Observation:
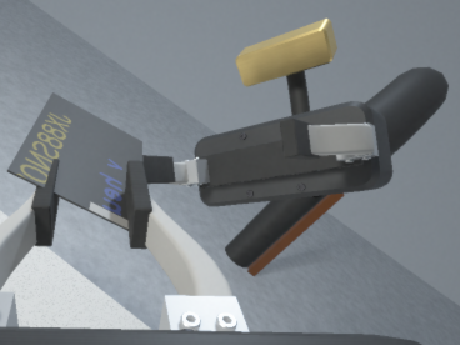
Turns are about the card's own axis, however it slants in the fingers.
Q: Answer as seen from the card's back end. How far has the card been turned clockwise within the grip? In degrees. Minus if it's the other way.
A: +27
